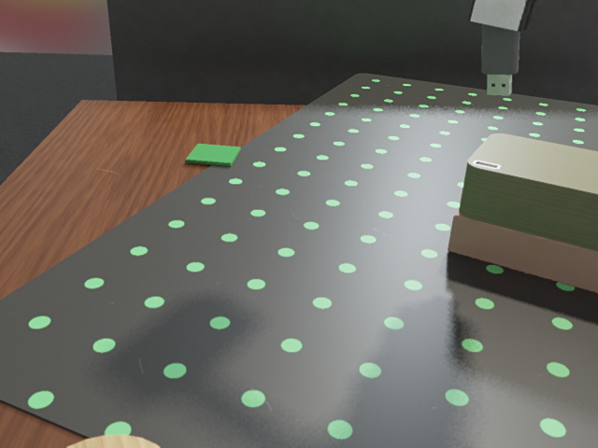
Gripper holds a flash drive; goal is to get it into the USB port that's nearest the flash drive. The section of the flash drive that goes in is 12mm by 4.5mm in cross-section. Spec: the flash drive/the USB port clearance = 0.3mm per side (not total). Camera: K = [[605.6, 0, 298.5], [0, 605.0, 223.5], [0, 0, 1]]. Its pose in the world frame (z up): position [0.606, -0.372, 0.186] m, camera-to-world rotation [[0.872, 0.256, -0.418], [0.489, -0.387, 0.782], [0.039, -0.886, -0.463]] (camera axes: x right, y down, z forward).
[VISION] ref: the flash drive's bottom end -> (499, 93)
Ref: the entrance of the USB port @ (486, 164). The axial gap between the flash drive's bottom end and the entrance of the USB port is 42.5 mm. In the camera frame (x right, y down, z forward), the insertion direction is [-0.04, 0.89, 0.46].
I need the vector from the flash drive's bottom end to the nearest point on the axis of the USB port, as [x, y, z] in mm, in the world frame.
[0.0, 4.0, 0.0]

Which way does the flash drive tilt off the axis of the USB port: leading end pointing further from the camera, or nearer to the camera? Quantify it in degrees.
Further, 7°

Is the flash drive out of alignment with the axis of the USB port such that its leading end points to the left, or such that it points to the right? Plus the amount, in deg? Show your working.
Leading end at (499, 93)
30 mm back along its center line: (500, 38)
If it were straight, that would be at (510, 36)
The difference has a component of 9.0 px to the left
At about 2.02 px/mm, that's 9.0 / 2.02 = 4.5 mm
Its top leans asin(4.5 / 30) = 9° that way, so its leading end points to the right
Answer: Right, 9°

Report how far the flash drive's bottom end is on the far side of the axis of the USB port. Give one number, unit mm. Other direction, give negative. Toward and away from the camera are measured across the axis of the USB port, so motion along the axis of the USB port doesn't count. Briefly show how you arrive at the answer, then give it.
Leading end at (499, 93), USB port at (486, 164)
Gap along the axis ≈ 42.5 mm
Pushed straight in, it lands at (484, 166)
Its miss has a component of 2.4 px nearer to the camera
Scale that way ≈ 0.61 px/mm
Offset = 2.4 / 0.61 = 3.9 mm
Answer: -3.9

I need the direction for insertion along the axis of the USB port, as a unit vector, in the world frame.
[0.00, 0.00, -1.00]

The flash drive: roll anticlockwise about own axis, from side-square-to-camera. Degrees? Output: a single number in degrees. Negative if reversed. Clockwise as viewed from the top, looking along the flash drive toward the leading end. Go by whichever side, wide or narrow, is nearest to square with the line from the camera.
-13

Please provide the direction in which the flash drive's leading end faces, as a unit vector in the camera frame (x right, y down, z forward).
[0.14, 0.84, 0.52]

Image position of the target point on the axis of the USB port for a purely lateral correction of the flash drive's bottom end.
(500, 92)

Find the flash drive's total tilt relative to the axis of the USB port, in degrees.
11°
